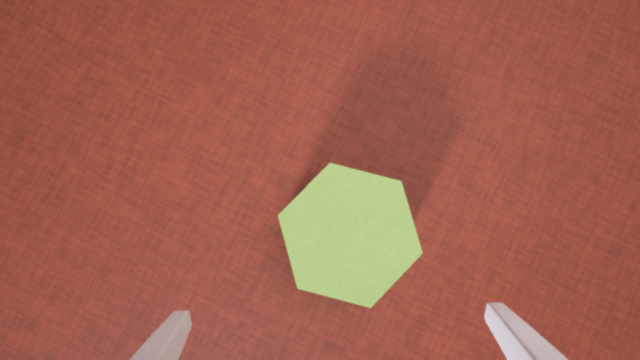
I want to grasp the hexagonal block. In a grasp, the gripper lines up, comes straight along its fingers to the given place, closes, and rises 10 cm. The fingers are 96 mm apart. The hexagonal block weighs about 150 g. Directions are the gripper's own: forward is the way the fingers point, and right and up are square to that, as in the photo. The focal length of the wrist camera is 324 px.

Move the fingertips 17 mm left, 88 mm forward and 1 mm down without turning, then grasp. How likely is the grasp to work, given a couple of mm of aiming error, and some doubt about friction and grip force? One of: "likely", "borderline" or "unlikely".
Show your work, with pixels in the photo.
Open fingertips: (217, 204) and (382, 200)
Their height above the table: 27 mm
Way in: a finger hits the hexagonal block at (388, 218).
Answer: unlikely

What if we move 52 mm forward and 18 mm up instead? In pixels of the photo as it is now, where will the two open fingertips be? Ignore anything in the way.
(225, 199) and (436, 194)

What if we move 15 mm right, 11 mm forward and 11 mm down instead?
(246, 317) and (506, 310)
